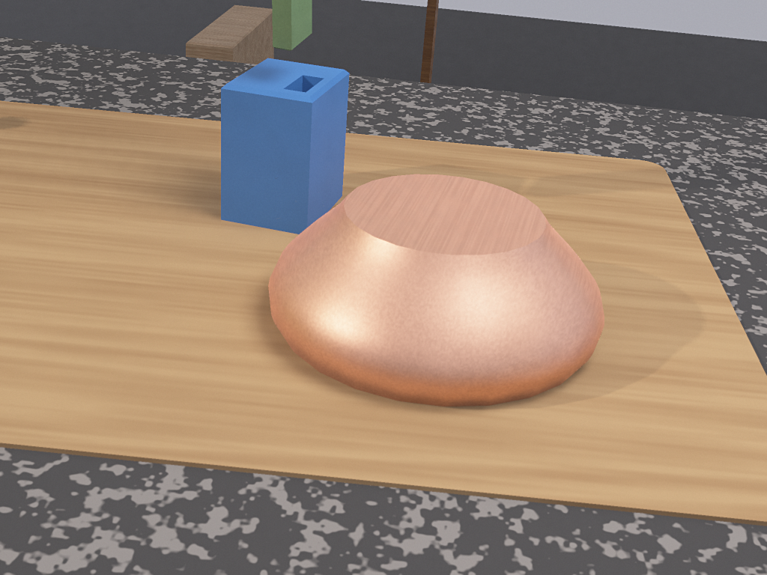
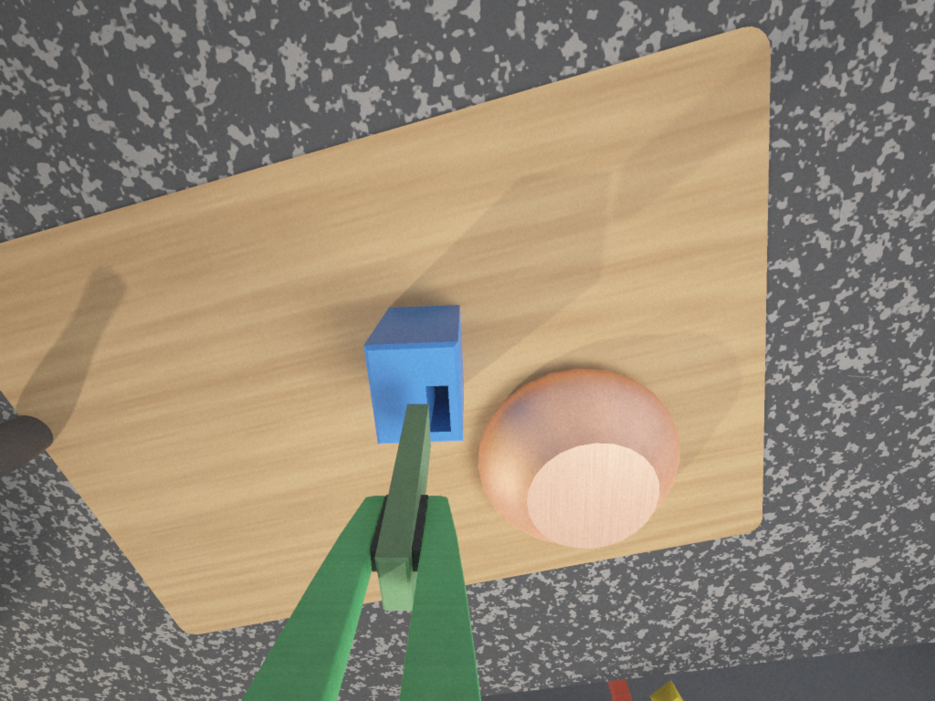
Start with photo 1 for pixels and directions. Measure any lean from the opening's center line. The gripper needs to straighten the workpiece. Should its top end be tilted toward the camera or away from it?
away

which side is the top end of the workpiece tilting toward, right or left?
left

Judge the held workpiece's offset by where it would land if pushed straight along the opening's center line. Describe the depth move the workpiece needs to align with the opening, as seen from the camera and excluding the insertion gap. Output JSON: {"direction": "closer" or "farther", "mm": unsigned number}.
{"direction": "closer", "mm": 4.4}

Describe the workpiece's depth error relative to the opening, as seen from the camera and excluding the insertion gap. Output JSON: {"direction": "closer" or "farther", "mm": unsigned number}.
{"direction": "farther", "mm": 4.4}

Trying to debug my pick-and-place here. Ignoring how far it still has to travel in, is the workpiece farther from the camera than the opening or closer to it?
Farther

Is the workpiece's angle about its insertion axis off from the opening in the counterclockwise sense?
No.

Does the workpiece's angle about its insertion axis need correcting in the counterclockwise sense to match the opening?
Yes.

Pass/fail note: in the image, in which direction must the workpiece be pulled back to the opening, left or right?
Right

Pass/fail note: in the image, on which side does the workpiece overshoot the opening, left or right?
Left
